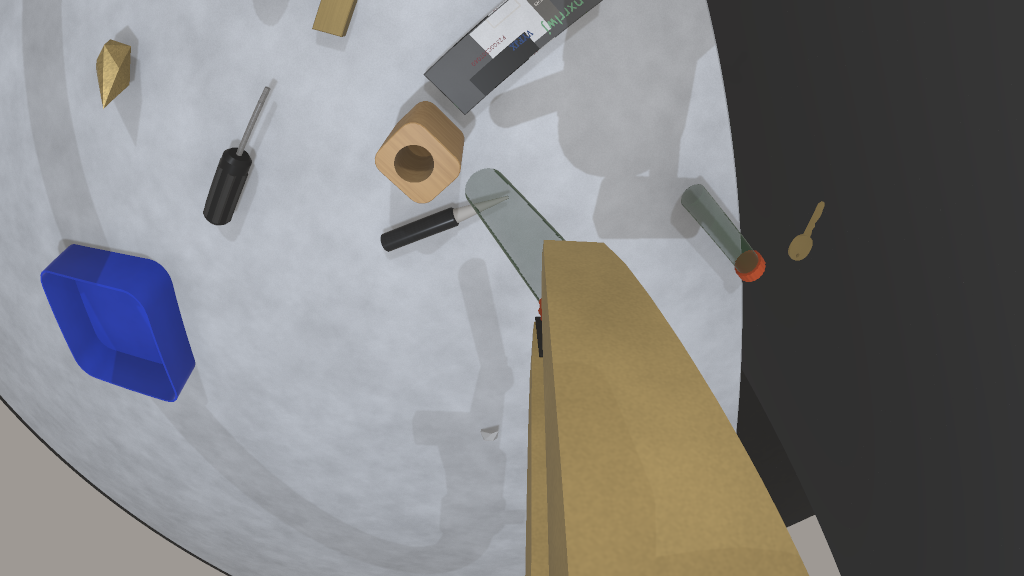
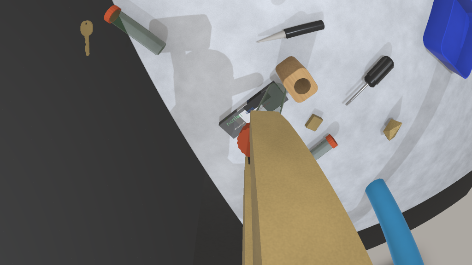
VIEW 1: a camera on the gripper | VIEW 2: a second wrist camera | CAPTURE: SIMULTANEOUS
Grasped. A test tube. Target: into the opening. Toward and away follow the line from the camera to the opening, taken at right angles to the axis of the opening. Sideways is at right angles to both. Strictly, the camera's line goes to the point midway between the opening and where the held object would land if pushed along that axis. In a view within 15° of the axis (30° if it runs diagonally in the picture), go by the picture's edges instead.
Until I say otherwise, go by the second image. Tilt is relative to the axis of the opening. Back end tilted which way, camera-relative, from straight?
Toward the camera.

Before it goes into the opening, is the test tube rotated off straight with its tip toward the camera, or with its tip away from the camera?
It's rotated with its tip away from the camera.

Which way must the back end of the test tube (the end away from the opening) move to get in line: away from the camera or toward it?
Away from the camera

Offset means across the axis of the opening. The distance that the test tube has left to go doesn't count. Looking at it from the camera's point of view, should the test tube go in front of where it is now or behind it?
behind

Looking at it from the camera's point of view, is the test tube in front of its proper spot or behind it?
front

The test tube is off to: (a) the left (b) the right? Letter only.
a

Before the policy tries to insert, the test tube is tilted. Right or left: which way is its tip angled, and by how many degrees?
Right, 14 degrees
